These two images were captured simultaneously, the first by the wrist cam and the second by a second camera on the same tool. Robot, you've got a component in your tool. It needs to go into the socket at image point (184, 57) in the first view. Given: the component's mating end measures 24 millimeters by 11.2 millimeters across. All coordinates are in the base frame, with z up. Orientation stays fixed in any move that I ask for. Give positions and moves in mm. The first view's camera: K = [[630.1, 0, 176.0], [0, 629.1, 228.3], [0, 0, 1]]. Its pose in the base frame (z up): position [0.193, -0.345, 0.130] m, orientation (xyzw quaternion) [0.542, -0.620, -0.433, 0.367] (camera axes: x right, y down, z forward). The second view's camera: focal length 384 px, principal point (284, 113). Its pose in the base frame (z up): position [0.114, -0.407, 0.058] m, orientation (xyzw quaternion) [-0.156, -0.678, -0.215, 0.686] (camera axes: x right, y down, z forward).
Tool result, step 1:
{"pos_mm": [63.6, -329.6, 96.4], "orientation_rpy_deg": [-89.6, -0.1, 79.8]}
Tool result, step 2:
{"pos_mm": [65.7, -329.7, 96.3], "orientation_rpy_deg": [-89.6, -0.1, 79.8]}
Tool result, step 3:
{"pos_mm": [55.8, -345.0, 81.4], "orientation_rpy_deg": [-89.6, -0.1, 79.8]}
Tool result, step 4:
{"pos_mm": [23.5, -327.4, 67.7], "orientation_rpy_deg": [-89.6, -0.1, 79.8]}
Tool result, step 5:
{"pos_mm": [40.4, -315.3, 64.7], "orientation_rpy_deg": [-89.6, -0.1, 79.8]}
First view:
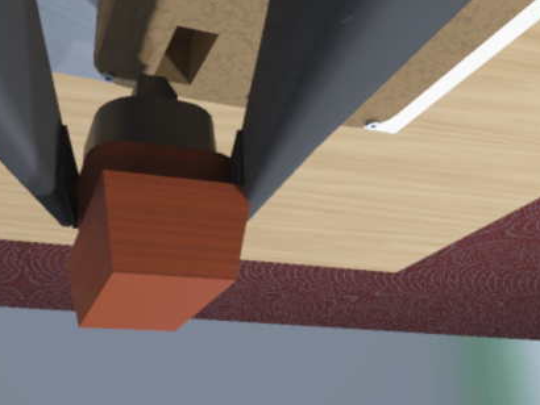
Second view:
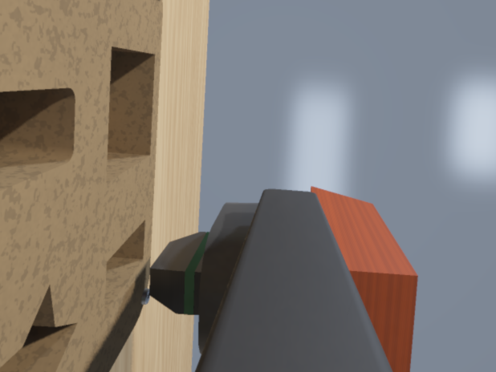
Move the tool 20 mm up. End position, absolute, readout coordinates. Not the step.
[40.4, -315.3, 84.7]
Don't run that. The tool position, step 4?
[23.5, -327.4, 67.7]
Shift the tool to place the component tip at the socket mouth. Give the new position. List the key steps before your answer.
Now at [40.4, -315.3, 64.7]
Move by [7.9, -12.1, -4.7]
x: 40.4 + 7.9 = 48.3
y: -315.3 - 12.1 = -327.4
z: 64.7 - 4.7 = 60.0
So: [48.3, -327.4, 60.0]
